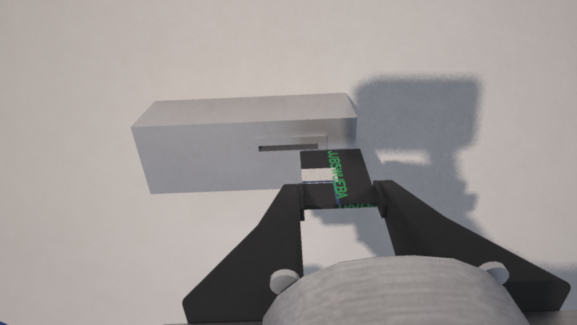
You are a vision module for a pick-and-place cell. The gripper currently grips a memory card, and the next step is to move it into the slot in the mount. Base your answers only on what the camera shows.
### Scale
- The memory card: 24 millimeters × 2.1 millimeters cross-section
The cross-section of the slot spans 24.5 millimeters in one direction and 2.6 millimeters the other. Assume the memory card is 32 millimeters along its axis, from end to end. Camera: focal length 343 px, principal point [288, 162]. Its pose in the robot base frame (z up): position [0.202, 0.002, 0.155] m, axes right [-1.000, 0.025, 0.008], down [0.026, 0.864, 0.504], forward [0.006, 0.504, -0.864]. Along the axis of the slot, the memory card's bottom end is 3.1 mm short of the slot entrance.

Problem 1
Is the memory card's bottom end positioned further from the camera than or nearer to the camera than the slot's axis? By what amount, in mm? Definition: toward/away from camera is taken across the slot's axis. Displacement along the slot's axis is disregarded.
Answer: 2.6 mm further
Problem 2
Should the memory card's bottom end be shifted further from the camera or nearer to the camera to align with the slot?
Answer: nearer
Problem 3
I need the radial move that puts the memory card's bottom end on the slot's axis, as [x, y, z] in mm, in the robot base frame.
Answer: [16.5, -0.7, 0.0]
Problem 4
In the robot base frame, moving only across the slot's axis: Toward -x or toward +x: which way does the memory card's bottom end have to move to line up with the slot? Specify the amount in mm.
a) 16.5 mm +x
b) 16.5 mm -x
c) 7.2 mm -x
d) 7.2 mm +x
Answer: a
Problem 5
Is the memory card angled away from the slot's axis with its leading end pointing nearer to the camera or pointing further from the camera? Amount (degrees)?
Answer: 5° nearer
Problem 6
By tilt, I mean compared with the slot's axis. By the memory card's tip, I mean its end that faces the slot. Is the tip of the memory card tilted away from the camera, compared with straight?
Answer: No
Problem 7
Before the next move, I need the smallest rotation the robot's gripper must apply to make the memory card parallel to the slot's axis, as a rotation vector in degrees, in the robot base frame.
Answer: [5, 0, 0]
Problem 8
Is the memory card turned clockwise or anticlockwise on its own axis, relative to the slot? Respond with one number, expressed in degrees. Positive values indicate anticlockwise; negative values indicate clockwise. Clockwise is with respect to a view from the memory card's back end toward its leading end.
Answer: 0
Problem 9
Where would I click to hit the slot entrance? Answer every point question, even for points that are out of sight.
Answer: [288, 147]
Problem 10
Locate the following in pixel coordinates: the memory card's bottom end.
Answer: [329, 151]
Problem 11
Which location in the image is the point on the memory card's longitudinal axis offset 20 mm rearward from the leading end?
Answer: [336, 183]
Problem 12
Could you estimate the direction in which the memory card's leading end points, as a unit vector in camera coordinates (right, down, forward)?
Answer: [-0.01, -0.58, 0.81]
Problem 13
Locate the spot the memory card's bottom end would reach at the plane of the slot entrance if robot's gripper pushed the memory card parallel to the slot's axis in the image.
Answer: [329, 148]
